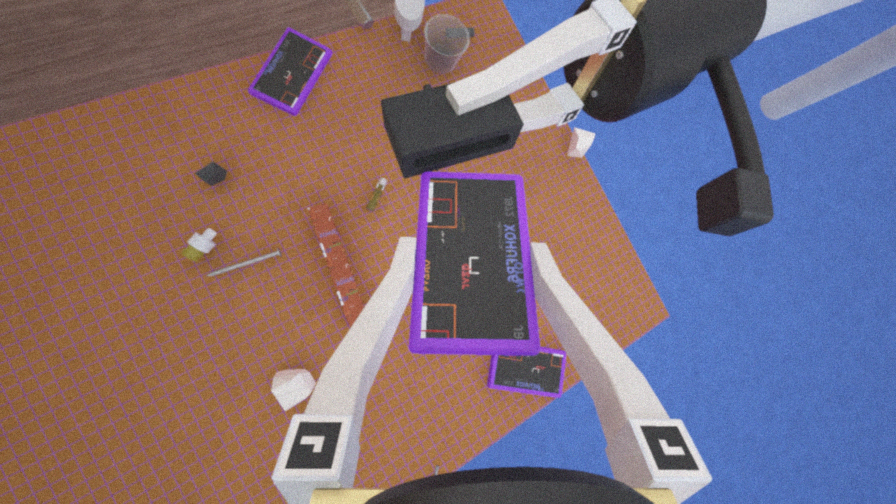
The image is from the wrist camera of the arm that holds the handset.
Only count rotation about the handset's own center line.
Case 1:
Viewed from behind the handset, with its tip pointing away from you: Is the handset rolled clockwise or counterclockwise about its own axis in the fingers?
Counterclockwise

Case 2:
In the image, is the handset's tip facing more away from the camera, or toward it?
Away
